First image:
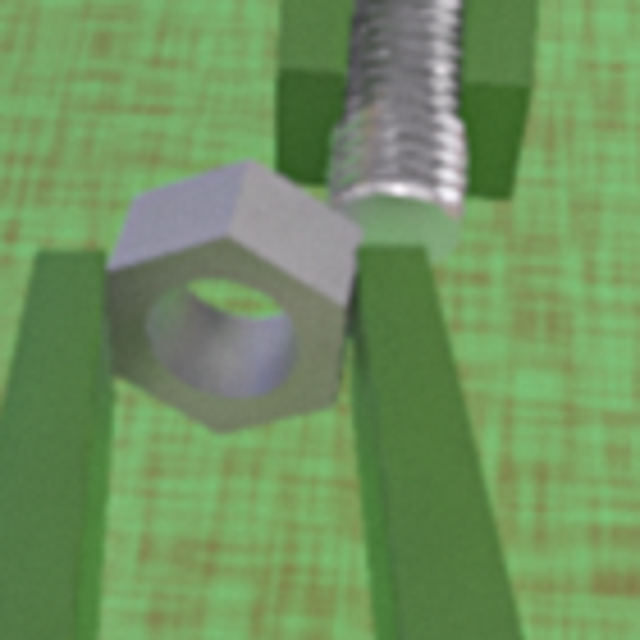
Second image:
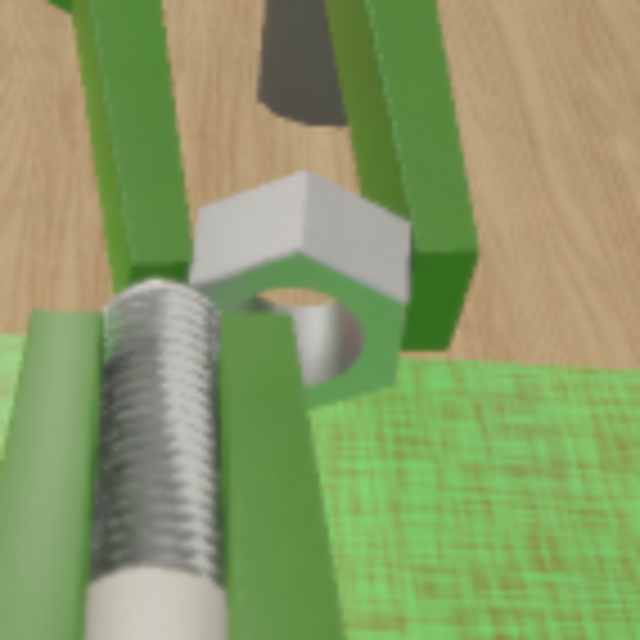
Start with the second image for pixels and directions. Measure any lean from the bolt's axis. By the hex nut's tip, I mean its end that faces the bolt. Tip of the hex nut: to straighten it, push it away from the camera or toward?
Toward
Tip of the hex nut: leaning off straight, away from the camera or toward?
Away
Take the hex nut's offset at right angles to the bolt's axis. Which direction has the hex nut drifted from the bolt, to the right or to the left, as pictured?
It has drifted to the right.
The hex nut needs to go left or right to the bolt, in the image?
Left
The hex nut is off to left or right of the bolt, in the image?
Right
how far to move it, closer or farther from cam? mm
closer, 2.7 mm
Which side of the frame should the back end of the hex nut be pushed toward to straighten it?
Left
